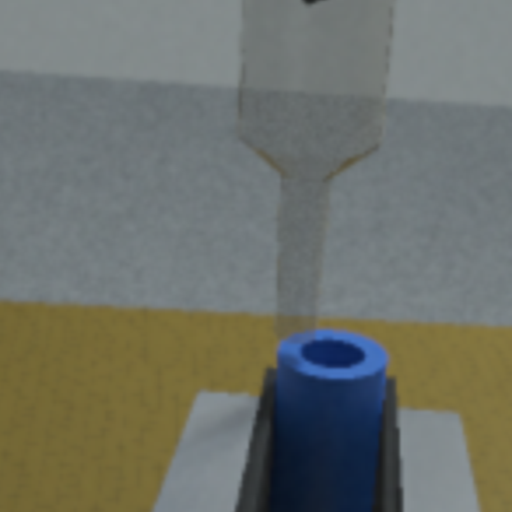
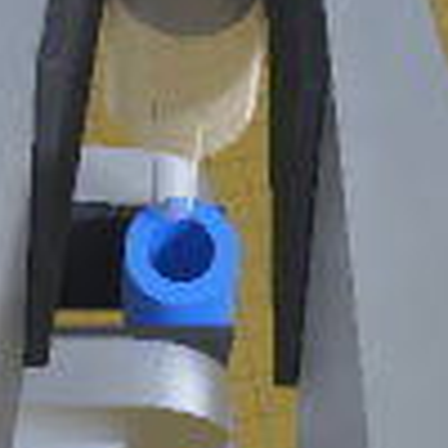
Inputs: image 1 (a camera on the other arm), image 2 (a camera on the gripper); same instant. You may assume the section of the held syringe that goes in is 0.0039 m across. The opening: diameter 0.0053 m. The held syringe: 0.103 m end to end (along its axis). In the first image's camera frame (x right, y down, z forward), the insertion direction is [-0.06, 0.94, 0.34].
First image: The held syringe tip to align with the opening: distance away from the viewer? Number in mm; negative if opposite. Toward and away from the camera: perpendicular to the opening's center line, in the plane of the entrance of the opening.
1
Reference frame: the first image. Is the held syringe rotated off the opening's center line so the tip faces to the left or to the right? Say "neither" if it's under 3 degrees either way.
neither
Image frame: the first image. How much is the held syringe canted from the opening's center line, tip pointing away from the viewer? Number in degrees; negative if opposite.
0
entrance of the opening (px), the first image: [332, 353]
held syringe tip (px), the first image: [295, 335]
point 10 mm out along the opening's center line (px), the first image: [342, 236]
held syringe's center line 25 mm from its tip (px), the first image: [317, 22]
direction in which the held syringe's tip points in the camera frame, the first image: [-0.06, 0.94, 0.34]
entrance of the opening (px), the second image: [180, 249]
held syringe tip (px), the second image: [172, 202]
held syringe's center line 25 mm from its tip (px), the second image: [184, 21]
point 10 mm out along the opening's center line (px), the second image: [185, 184]
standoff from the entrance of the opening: 2 mm
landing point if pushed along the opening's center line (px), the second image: [171, 212]
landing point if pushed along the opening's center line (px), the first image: [294, 353]
